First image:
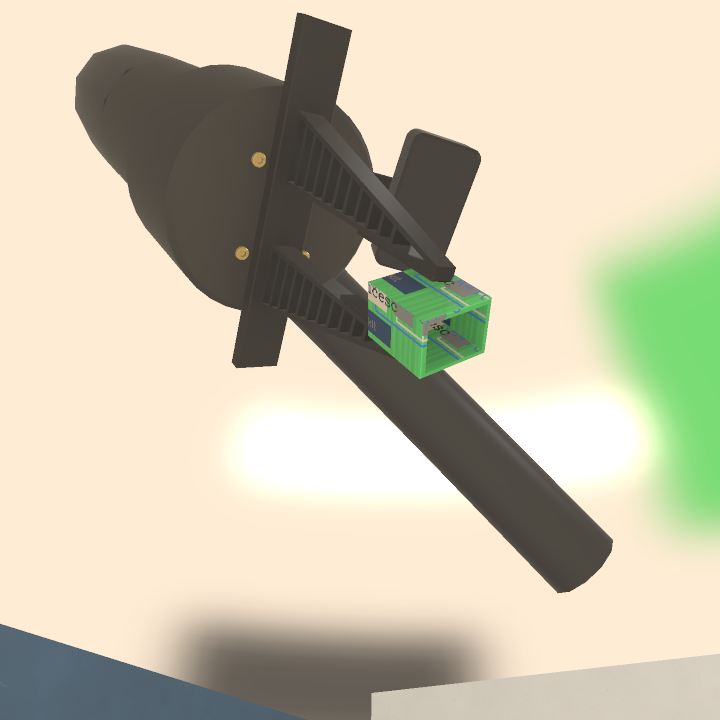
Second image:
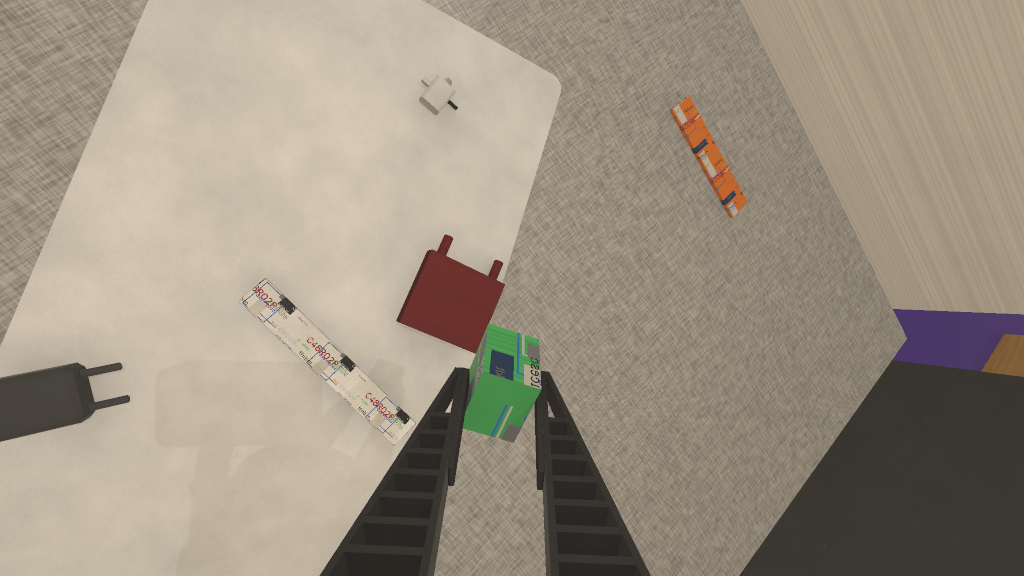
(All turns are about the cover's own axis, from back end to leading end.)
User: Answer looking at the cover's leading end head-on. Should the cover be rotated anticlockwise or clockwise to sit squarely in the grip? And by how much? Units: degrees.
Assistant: Clockwise, 18 deg

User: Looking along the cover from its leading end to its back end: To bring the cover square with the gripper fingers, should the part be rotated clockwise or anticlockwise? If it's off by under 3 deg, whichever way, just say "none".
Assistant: Clockwise

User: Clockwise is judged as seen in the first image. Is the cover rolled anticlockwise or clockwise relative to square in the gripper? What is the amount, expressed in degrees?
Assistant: Anticlockwise, 18 deg

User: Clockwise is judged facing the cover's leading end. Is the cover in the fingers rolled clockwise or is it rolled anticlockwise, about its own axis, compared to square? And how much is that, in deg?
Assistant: Anticlockwise, 18 deg
